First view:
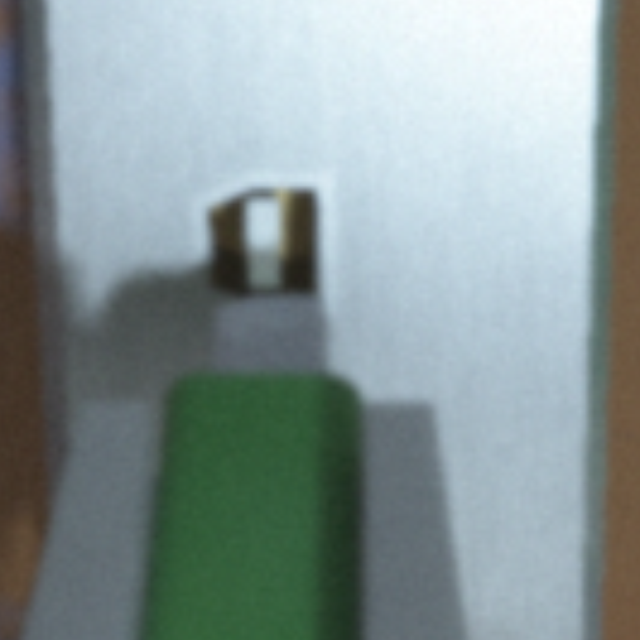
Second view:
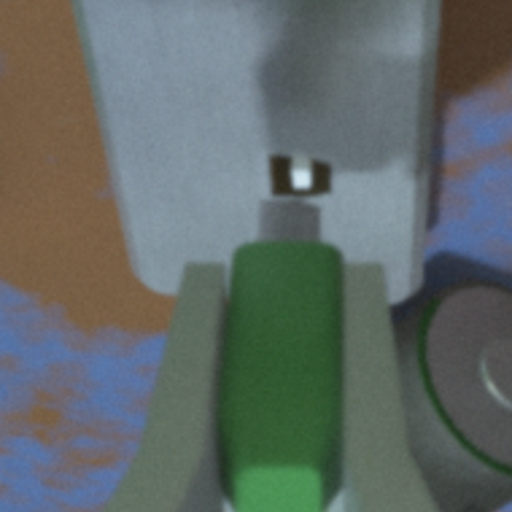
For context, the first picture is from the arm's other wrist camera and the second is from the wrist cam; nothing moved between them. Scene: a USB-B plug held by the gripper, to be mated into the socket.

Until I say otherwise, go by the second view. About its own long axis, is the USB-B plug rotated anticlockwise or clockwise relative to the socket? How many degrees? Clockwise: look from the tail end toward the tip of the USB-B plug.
0°

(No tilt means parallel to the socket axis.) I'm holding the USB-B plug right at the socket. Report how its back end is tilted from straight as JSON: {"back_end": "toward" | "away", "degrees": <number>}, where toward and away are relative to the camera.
{"back_end": "toward", "degrees": 18}

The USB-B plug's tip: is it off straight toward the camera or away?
Away, by 18°.

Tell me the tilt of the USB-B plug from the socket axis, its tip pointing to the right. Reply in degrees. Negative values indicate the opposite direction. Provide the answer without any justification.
-2

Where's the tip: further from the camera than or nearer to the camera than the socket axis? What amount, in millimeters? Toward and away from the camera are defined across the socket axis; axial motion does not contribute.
Nearer, 3.7 mm
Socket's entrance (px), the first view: (264, 246)
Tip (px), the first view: (271, 340)
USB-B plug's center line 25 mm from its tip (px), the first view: (259, 580)
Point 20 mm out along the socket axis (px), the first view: (270, 332)
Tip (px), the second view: (291, 224)
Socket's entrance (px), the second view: (300, 177)
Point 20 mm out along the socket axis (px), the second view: (288, 307)
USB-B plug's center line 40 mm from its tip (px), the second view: (280, 456)
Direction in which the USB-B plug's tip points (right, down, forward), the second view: [0.00, -0.62, 0.79]
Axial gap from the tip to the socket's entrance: 10.3 mm
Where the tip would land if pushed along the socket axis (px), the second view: (298, 158)
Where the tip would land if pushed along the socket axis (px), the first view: (267, 296)
